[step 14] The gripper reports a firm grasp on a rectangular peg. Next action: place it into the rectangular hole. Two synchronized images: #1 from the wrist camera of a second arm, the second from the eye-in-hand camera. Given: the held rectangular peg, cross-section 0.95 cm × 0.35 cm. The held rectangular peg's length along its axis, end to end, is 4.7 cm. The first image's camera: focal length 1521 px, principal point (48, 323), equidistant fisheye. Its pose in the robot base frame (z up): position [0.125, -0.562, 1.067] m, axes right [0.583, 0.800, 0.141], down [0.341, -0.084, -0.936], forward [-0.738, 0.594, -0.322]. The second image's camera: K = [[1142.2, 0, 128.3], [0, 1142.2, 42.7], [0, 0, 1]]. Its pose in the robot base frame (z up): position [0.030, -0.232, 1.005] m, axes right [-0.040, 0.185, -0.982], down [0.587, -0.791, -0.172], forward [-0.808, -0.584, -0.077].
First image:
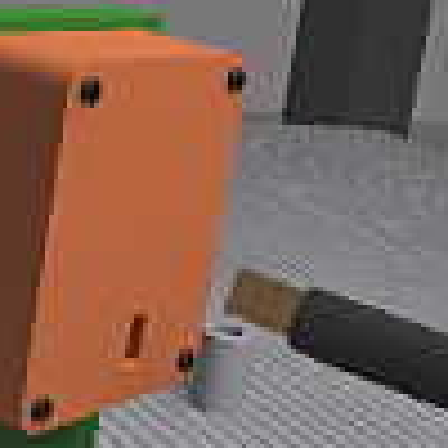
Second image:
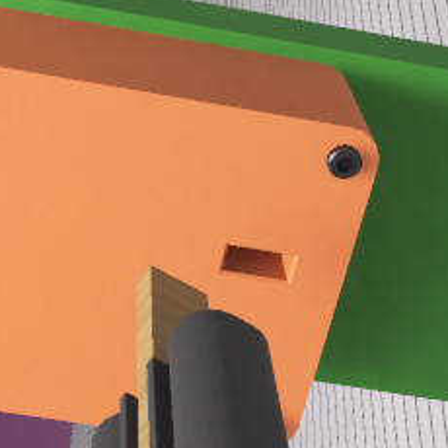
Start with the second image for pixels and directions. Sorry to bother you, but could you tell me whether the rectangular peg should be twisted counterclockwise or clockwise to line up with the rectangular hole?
Counterclockwise

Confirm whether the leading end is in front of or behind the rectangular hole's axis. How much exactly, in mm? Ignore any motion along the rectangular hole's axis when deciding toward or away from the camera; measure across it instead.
10.2 mm in front

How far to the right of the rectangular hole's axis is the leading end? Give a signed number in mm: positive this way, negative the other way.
-13.1

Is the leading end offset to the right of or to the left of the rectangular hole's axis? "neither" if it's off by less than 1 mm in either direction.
Left

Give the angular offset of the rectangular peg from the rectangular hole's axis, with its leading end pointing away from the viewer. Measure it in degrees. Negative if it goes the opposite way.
-3

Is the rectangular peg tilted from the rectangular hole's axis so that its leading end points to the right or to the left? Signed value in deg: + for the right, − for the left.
1
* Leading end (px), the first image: (234, 290)
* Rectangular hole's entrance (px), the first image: (136, 340)
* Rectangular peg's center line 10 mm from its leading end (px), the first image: (274, 305)
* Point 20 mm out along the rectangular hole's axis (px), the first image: (215, 371)
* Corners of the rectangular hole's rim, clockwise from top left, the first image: (133, 318), (147, 314), (138, 362), (125, 366)
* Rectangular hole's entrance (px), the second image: (258, 264)
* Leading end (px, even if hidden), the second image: (172, 285)
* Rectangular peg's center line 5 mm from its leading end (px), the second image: (173, 307)
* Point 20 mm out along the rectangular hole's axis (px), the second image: (274, 341)
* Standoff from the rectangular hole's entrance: 17.9 mm
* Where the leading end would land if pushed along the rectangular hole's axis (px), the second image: (167, 220)
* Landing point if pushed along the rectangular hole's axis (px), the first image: (162, 264)

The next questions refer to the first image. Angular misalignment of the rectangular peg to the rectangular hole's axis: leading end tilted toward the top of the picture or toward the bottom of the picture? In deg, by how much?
1° up

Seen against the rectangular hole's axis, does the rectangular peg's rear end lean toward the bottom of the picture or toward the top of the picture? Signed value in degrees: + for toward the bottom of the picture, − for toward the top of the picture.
1
